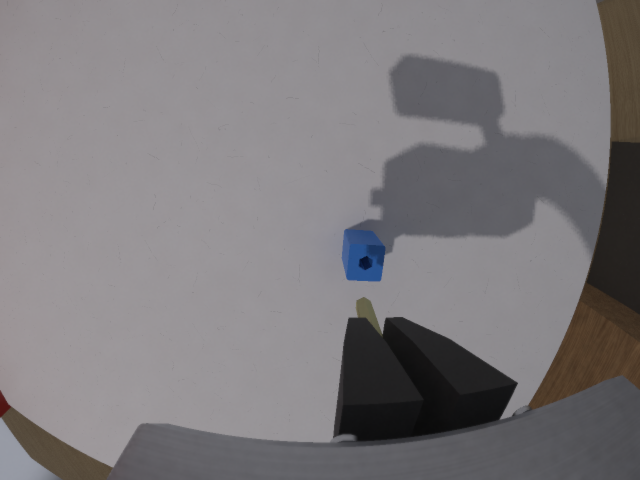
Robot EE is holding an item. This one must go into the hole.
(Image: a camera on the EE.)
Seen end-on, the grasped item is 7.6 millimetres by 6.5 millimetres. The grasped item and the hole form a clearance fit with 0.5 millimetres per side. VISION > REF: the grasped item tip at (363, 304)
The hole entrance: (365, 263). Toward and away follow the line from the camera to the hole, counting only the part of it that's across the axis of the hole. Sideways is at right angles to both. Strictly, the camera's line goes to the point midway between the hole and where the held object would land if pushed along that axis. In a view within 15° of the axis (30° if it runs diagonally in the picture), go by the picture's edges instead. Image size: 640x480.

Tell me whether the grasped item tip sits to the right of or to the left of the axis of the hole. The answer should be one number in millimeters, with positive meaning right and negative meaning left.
-8.7
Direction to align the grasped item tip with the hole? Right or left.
right
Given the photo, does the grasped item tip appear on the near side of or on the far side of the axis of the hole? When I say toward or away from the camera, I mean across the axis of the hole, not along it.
far side
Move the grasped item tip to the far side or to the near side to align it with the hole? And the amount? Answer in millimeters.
near side, 2.5 mm
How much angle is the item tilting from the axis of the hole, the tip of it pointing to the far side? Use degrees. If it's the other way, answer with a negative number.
2.0
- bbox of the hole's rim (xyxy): [359, 256, 372, 269]
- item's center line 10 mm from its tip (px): (366, 314)
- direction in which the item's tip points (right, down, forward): [0.03, -0.23, 0.97]
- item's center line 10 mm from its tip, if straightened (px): (366, 315)
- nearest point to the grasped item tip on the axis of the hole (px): (379, 292)
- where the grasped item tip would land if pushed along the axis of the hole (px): (353, 272)
